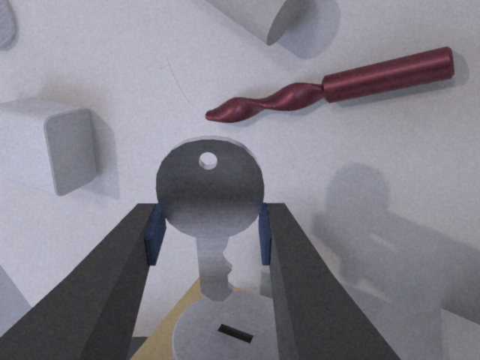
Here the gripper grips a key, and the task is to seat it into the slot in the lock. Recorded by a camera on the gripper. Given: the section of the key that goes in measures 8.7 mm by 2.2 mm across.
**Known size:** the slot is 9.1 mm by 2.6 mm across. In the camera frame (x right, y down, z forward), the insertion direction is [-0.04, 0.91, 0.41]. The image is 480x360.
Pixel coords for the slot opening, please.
(235, 333)

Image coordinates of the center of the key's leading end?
(218, 298)

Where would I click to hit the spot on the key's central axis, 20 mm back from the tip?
(213, 231)

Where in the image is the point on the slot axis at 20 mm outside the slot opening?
(237, 270)

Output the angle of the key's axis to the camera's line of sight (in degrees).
50

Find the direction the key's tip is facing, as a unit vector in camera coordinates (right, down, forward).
[0.04, 0.93, 0.36]

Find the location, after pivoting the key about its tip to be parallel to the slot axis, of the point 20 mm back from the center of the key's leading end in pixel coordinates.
(219, 233)

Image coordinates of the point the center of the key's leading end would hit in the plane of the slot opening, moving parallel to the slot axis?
(218, 316)

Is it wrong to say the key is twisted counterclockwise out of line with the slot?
No

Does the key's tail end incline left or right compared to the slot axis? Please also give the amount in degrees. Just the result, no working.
4 deg left

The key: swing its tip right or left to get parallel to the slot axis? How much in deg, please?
4 deg left

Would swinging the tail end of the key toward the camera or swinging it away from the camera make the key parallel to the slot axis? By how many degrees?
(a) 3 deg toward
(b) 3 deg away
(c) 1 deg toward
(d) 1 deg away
a

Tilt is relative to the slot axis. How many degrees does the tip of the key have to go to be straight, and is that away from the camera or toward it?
3°, away from the camera

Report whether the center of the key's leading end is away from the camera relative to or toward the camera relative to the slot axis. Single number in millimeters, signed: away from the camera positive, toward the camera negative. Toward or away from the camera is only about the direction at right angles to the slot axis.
5.5

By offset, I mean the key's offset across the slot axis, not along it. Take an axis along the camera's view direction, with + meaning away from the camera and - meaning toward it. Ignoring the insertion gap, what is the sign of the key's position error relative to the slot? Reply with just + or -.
+
